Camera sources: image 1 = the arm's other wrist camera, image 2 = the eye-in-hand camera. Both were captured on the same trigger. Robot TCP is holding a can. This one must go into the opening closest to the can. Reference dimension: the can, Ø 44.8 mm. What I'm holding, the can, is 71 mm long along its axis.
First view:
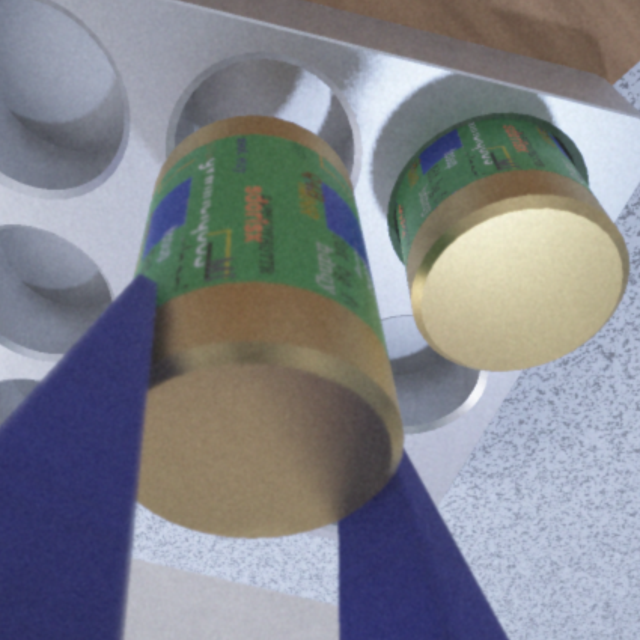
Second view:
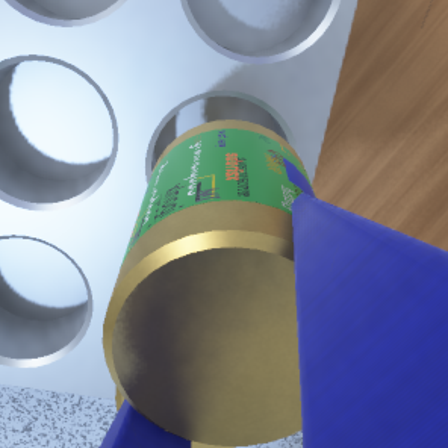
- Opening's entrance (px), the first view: [262, 159]
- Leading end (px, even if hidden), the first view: [253, 211]
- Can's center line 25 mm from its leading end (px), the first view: [253, 277]
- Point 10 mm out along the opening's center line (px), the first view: [259, 175]
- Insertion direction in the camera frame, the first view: [0.09, -0.65, 0.76]
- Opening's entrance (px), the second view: [222, 168]
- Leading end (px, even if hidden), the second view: [228, 195]
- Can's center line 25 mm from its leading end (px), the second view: [229, 234]
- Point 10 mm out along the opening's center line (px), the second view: [224, 176]
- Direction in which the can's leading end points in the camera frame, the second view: [0.03, -0.37, 0.93]
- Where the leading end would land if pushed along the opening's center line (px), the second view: [221, 169]
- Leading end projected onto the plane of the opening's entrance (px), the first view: [264, 161]

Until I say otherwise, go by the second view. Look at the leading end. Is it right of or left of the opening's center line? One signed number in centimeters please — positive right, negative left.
-0.05

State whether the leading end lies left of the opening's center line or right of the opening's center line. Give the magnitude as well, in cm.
0.05 cm left

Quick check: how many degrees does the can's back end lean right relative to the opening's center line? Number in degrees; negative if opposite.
-6

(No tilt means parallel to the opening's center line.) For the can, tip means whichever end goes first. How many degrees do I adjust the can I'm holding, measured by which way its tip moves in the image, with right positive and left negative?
-6°

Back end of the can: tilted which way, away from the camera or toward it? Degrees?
Away from the camera, 4°

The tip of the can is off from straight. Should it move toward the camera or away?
away
